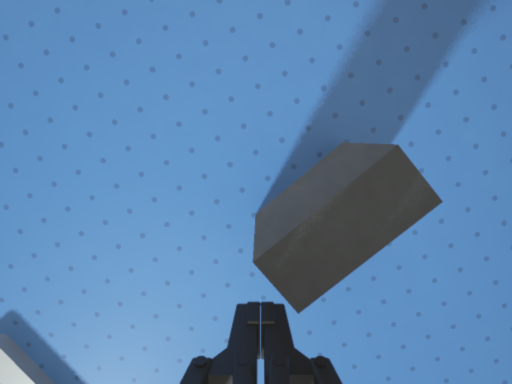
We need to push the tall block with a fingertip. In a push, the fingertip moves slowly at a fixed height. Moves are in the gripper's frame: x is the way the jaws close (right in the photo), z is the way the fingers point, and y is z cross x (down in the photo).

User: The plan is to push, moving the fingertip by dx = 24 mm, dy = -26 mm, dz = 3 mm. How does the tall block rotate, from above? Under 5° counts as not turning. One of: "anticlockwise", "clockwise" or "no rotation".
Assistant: anticlockwise

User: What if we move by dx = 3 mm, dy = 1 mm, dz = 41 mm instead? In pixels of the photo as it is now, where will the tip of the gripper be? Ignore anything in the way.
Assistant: (266, 276)

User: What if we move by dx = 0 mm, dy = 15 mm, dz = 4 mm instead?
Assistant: (260, 339)

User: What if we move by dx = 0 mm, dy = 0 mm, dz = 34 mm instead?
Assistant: (260, 281)

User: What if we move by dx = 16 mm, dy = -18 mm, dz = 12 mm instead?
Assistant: (292, 272)
